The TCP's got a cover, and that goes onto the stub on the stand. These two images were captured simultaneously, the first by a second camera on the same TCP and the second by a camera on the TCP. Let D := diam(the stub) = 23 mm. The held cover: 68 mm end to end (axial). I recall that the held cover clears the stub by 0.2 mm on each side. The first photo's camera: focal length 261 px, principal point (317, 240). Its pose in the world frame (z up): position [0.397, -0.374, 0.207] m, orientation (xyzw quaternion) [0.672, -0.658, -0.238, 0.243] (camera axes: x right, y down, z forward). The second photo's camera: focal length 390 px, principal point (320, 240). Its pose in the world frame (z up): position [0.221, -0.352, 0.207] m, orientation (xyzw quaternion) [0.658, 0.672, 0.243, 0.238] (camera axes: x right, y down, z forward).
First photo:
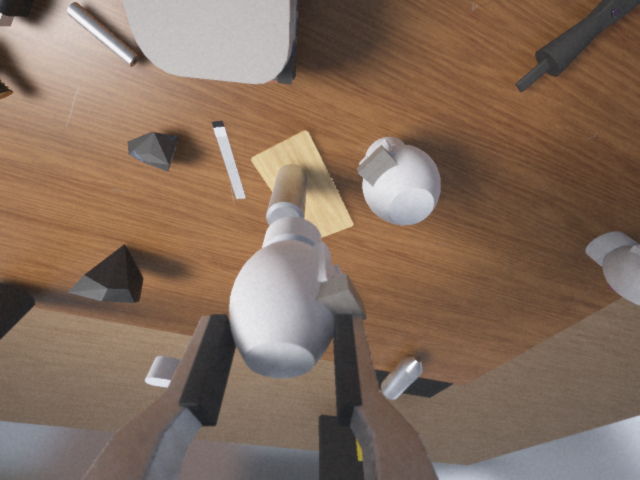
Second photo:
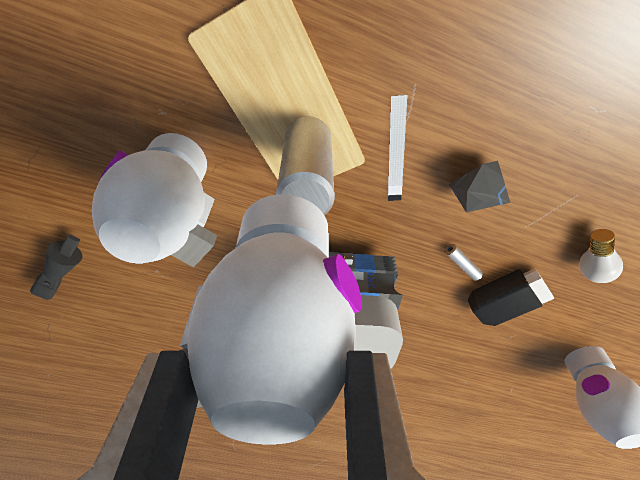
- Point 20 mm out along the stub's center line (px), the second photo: (303, 232)
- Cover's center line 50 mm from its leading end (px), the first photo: (284, 317)
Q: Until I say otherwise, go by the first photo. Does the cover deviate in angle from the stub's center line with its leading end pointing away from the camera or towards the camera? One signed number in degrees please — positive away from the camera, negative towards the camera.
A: +3
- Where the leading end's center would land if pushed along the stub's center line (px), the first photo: (295, 220)
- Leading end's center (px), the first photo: (293, 240)
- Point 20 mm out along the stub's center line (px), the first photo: (281, 242)
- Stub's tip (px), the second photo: (304, 200)
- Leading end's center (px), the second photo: (285, 229)
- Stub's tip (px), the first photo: (285, 220)
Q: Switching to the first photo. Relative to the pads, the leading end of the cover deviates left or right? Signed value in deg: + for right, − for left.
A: 0
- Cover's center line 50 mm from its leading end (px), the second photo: (271, 355)
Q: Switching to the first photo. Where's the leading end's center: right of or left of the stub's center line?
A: Right
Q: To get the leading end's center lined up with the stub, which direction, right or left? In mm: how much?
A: Left, 6.3 mm
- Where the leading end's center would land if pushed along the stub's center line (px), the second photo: (288, 200)
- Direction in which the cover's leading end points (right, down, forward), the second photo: [0.00, -0.67, 0.74]
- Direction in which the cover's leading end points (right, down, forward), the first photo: [0.00, -0.60, 0.80]
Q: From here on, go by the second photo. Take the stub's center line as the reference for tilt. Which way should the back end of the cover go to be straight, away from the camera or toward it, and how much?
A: Toward the camera, 3 degrees.
